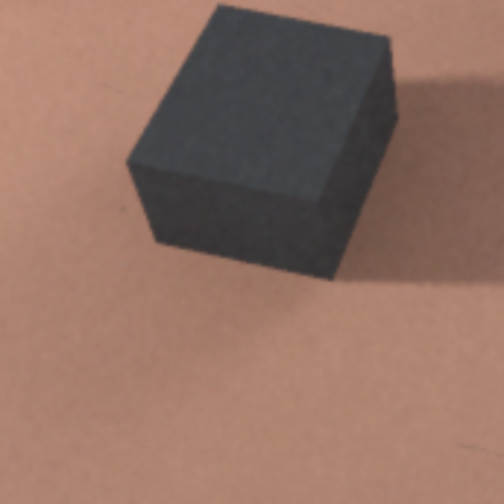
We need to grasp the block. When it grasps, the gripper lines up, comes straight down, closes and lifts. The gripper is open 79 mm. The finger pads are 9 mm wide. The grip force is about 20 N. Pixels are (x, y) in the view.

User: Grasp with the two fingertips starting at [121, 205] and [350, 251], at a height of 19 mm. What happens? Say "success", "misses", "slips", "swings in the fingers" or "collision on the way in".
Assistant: success
